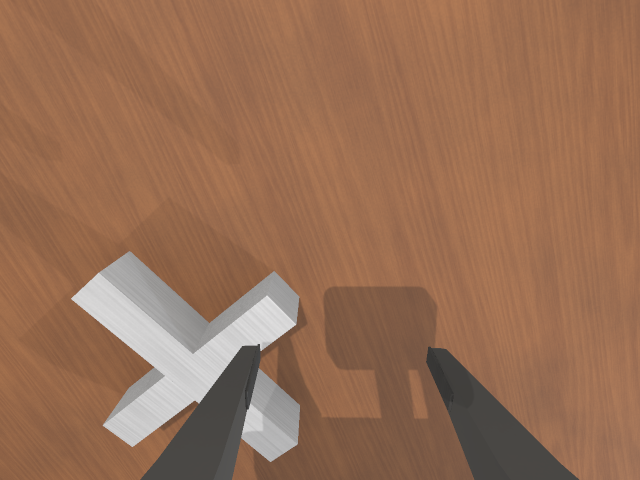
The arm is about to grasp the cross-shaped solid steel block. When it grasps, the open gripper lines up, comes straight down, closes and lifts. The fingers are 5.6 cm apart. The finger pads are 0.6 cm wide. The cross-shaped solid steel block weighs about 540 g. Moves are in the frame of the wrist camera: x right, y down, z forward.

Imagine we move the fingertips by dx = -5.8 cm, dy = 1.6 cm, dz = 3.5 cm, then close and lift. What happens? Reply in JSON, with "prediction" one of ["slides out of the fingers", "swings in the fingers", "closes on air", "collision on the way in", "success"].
{"prediction": "success"}
